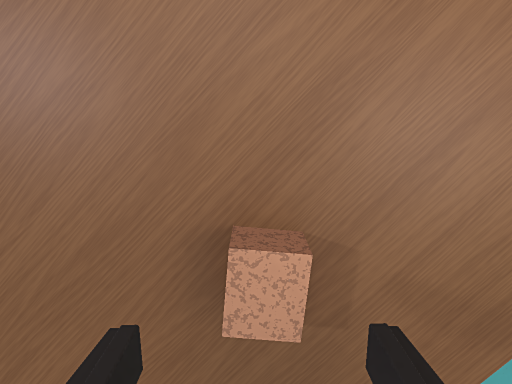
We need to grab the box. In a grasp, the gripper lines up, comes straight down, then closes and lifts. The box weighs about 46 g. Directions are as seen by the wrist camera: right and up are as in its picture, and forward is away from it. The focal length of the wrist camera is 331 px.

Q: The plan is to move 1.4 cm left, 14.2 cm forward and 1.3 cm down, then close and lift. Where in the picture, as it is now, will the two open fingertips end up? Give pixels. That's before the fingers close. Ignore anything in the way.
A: (186, 279) and (288, 278)

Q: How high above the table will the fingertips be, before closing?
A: 1.8 cm

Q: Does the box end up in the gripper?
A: No

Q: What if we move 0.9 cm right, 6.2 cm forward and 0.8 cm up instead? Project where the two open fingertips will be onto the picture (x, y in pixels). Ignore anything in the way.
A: (196, 278) and (344, 277)

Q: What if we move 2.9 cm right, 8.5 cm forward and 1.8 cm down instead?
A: (236, 311) and (367, 310)

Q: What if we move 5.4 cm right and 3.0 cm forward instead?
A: (285, 315) and (463, 314)

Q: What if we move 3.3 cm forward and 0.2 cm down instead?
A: (166, 317) and (342, 316)

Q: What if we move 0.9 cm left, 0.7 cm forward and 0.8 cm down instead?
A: (125, 361) and (337, 359)
